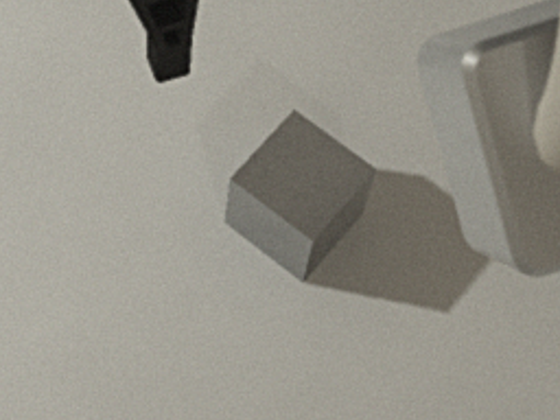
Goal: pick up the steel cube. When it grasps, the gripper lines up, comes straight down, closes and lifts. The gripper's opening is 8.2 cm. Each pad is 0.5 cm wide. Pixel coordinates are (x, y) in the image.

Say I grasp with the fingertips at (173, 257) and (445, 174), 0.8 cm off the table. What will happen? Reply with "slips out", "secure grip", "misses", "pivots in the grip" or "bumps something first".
secure grip
